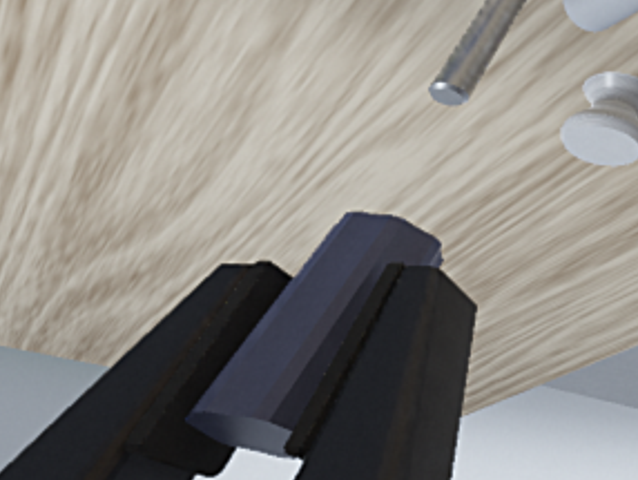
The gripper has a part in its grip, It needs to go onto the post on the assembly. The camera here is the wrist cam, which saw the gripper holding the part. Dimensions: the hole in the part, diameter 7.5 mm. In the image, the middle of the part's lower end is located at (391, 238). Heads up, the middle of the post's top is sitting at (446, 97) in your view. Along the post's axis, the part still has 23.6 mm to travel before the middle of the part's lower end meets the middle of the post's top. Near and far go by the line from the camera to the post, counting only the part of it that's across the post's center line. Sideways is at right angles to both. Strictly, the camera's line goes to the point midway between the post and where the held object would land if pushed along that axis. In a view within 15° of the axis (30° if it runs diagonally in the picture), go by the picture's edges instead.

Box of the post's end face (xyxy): [430, 88, 463, 106]
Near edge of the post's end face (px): (451, 90)
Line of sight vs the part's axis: 72 deg
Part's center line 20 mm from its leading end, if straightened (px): (291, 413)
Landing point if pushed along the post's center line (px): (473, 96)
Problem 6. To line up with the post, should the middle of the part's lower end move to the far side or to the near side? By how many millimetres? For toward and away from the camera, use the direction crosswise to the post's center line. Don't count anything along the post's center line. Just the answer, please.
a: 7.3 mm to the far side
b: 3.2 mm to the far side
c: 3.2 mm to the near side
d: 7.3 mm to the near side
b
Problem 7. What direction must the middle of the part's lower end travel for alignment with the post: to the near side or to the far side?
Far side
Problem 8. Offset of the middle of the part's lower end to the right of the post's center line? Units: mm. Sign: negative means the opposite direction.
4.0
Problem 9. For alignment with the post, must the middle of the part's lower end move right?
No
